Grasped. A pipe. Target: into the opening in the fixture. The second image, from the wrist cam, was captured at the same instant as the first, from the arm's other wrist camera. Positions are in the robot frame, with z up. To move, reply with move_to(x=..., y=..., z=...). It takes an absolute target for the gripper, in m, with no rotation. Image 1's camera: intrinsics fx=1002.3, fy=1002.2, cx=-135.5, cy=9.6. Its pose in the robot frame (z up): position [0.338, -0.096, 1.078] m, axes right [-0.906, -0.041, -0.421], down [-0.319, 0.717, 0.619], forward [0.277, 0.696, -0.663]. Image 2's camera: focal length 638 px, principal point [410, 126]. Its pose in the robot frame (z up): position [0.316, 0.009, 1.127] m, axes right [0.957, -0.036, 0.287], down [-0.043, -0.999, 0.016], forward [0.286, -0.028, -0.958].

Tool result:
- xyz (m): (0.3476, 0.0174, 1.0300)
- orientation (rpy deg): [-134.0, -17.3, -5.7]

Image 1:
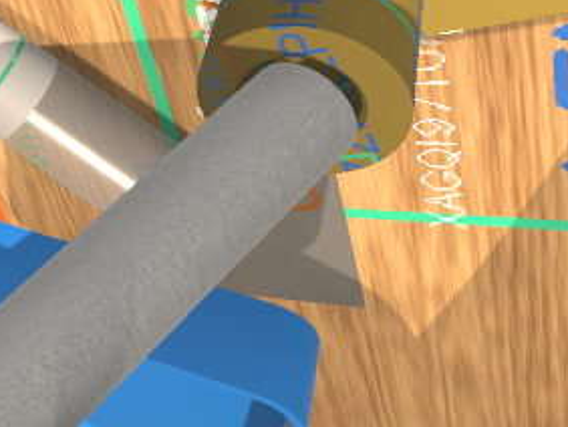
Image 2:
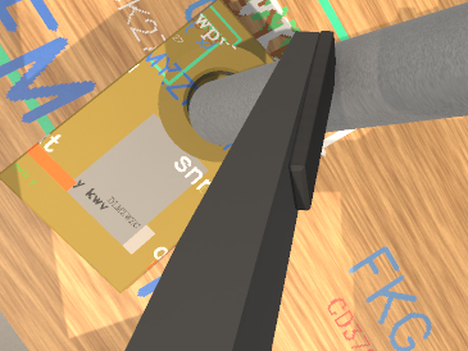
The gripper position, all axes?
(0.3476, 0.0174, 1.0300)
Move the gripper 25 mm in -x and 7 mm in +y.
move_to(x=0.3226, y=0.0244, z=1.0300)
